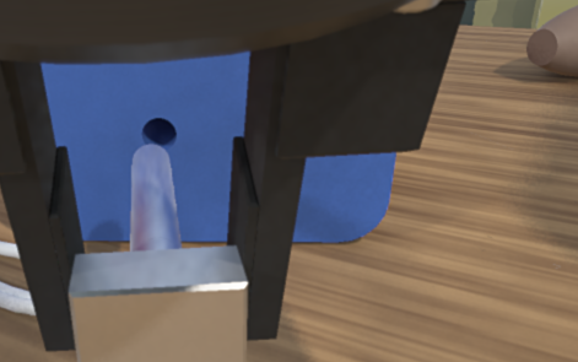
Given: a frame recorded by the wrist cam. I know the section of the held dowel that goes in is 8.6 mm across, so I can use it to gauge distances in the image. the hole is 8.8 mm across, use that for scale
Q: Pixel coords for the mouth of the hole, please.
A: (159, 134)

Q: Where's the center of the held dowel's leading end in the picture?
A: (151, 161)

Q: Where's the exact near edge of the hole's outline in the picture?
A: (164, 118)

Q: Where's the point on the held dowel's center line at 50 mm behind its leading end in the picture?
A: (156, 262)

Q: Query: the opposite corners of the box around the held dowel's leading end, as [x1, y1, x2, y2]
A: [136, 147, 165, 174]

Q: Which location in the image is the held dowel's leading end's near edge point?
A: (155, 147)

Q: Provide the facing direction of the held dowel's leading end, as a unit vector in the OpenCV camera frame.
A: [-0.02, -0.46, 0.89]

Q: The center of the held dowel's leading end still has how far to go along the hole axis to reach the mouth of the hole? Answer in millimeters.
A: 17.7 mm

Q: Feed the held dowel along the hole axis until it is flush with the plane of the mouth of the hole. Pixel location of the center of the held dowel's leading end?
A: (159, 134)

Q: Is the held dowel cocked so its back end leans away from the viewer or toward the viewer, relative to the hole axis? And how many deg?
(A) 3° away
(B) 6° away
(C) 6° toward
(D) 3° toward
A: C

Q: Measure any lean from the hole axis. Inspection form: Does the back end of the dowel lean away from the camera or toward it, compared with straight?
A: The back end leans 6° toward the camera.

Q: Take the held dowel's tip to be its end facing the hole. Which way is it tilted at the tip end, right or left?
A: left

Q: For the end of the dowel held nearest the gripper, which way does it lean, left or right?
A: right
